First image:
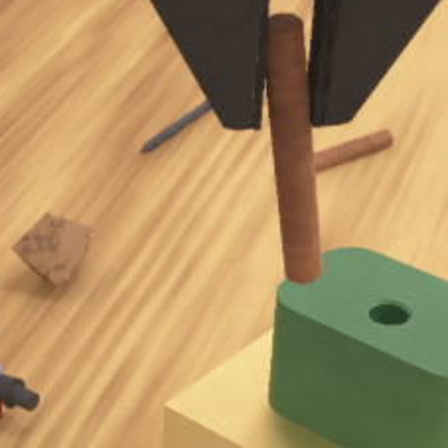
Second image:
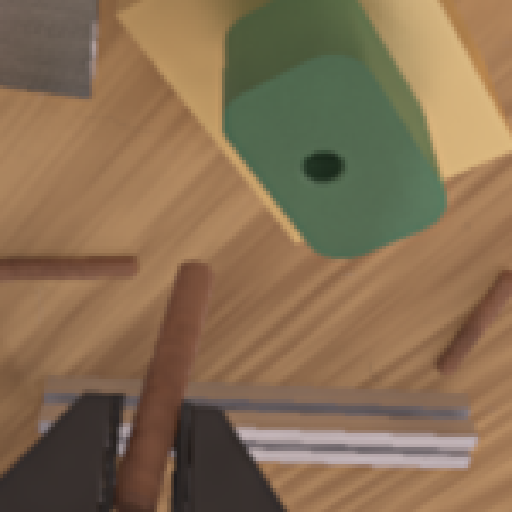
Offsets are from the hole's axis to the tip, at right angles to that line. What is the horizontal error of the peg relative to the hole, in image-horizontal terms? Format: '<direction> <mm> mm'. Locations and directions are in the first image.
left 13.5 mm

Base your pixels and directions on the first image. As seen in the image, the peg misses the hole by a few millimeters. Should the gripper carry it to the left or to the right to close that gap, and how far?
To the right, 13.5 mm

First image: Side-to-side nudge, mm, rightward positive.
13.5 mm

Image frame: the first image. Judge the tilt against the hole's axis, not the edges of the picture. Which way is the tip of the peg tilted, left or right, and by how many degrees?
Right, 9 degrees

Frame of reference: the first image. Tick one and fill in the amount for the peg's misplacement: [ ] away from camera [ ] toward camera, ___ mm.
Toward camera, 15.4 mm

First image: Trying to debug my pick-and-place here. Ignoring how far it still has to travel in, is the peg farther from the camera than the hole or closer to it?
Closer

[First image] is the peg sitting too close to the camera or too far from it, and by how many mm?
too close to the camera, 15.4 mm

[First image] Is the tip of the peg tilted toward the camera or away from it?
away

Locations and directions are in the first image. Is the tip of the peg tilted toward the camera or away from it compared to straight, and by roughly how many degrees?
Away from the camera, 2°

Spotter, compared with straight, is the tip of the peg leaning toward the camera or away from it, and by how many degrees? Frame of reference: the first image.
Away from the camera, 2°
